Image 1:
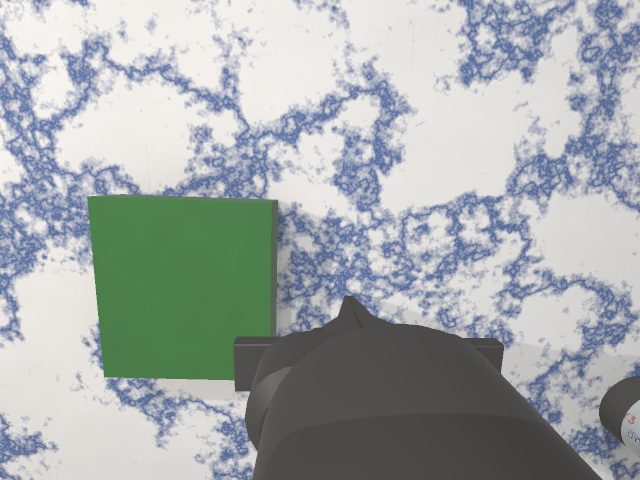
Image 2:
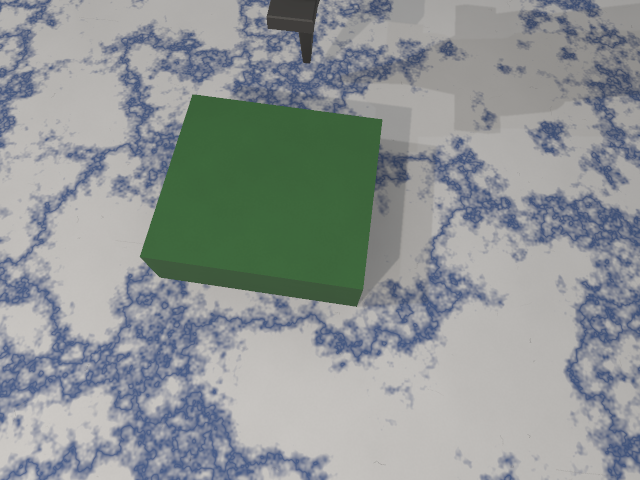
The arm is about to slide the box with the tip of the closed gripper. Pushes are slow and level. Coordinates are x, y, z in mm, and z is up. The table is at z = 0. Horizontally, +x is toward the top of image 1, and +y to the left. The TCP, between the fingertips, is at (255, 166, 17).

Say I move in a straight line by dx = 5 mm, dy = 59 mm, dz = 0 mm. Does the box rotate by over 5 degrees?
No.
